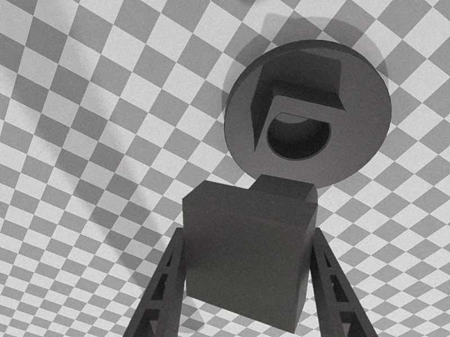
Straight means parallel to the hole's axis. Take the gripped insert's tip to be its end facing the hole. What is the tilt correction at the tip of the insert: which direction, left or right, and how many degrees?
Left, 18°
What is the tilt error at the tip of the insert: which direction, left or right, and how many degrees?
Right, 18°
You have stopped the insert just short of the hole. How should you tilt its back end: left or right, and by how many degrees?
Right, 18°
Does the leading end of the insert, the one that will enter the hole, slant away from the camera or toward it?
away
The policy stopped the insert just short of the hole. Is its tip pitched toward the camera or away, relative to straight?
Its tip is pitched away from the camera.
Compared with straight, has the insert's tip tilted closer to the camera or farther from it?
Farther from the camera.
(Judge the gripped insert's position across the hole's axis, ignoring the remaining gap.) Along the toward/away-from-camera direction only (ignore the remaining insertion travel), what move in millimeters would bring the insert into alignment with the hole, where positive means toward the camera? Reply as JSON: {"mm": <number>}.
{"mm": 2}
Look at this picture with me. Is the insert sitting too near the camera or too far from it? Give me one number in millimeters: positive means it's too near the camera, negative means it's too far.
-2 mm
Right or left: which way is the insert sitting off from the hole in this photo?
left
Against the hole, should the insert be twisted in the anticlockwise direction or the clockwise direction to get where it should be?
clockwise
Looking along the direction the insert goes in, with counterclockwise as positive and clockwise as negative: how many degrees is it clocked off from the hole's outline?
16°
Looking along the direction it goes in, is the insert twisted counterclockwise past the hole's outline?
Yes.
